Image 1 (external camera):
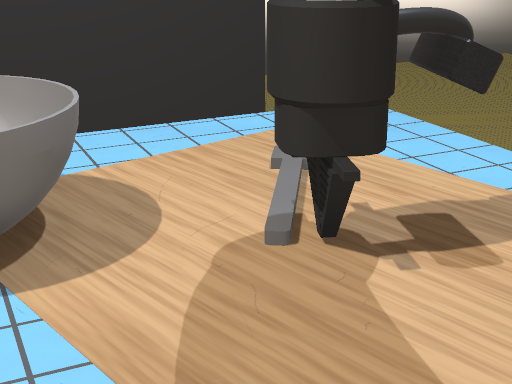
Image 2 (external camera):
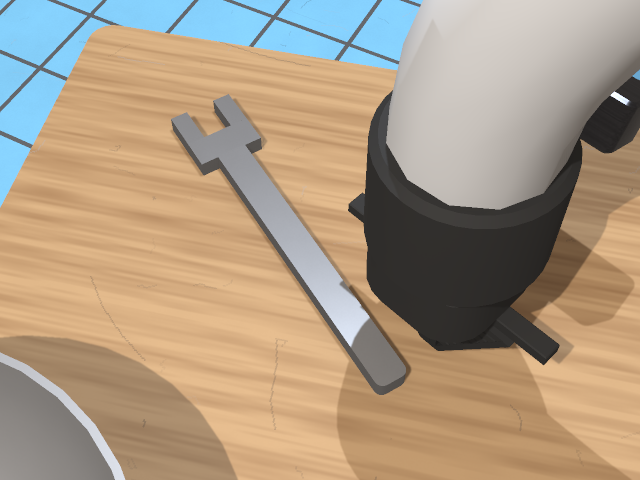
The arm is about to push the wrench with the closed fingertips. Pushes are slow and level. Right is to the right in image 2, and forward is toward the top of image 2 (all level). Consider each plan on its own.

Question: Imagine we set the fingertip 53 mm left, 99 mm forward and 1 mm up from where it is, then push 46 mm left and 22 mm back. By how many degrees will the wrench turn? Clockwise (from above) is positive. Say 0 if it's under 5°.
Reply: -17

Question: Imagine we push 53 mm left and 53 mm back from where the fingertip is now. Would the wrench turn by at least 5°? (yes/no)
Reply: yes

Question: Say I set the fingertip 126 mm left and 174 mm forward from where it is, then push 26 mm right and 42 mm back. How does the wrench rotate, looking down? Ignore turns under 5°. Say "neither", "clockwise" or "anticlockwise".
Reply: neither

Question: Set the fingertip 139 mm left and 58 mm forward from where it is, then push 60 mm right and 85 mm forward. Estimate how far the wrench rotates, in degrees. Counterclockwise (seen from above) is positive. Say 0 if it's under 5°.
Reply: -32

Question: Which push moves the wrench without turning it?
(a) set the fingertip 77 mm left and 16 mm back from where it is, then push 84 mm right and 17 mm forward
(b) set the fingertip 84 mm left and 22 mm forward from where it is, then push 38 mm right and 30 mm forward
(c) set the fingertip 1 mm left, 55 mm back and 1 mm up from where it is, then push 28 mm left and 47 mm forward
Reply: (c)

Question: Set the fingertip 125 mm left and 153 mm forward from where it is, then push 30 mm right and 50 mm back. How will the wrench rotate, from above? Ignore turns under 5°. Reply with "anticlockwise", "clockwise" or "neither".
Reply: neither

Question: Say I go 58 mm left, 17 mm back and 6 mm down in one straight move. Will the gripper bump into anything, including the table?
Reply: Yes

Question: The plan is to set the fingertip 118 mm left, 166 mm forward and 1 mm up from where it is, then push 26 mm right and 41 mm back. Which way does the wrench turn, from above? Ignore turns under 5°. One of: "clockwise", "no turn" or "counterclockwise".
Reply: no turn

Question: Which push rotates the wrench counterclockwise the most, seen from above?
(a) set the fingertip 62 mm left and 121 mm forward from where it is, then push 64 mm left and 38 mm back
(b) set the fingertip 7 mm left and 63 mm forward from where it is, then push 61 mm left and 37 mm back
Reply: (a)

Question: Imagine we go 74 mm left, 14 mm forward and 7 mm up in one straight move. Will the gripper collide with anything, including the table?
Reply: Yes
